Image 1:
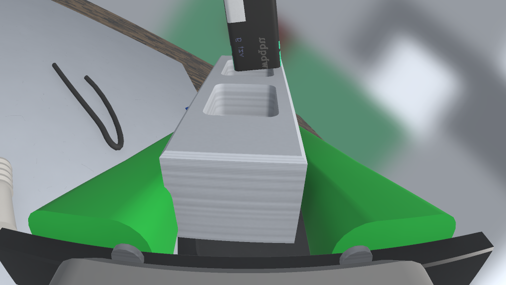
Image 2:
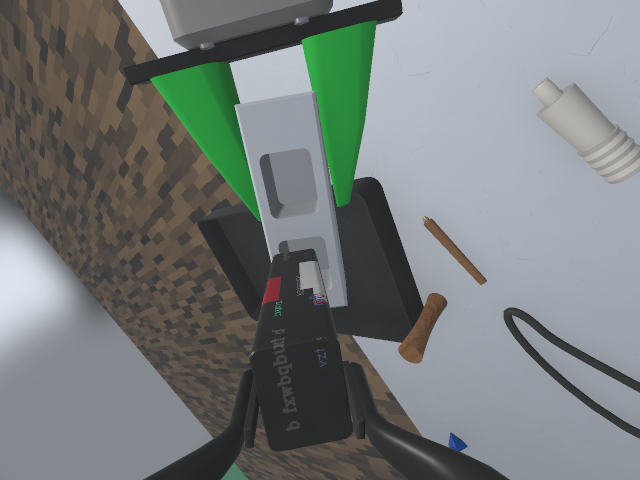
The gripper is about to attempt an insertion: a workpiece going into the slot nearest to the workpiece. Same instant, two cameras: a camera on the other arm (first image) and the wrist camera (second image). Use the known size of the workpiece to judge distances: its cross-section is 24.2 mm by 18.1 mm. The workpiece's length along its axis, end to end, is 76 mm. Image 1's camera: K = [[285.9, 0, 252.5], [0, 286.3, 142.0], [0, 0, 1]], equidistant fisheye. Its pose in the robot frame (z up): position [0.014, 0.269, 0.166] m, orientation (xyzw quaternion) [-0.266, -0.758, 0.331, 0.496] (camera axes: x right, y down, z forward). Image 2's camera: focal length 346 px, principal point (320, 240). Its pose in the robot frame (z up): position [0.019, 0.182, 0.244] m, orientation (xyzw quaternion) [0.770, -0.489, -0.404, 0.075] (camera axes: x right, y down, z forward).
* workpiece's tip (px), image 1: (258, 58)
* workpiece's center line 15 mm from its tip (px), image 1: (254, 23)
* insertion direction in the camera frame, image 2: [0.03, -0.37, 0.93]
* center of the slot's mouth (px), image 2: (305, 266)
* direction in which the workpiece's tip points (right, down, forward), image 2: [-0.07, -0.20, 0.98]
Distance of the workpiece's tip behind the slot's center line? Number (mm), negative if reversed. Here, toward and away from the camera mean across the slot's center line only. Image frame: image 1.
3.7
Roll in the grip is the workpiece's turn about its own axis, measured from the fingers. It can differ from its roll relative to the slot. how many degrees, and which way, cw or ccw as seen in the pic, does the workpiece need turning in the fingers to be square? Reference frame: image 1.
7° cw
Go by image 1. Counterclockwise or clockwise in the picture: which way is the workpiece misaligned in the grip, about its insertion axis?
counterclockwise
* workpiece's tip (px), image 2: (298, 278)
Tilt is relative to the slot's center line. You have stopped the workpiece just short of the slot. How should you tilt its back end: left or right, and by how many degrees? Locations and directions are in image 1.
Right, 8°
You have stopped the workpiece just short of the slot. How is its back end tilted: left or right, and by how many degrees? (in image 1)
Left, 8°
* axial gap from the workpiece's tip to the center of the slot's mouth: 2.9 mm
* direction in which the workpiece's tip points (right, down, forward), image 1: [0.11, 0.78, 0.61]
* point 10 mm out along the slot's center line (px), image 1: (249, 42)
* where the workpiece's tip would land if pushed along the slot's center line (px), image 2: (298, 275)
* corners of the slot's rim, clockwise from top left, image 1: (228, 59), (272, 60), (274, 76), (220, 75)
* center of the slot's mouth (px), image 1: (248, 67)
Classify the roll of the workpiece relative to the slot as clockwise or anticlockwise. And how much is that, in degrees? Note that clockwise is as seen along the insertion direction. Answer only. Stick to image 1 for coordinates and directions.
clockwise, 1 degree
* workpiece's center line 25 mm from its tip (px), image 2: (299, 301)
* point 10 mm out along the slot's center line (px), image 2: (304, 277)
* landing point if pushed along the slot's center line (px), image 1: (257, 65)
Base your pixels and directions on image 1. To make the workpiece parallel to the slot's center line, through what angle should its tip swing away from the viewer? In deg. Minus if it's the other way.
-9
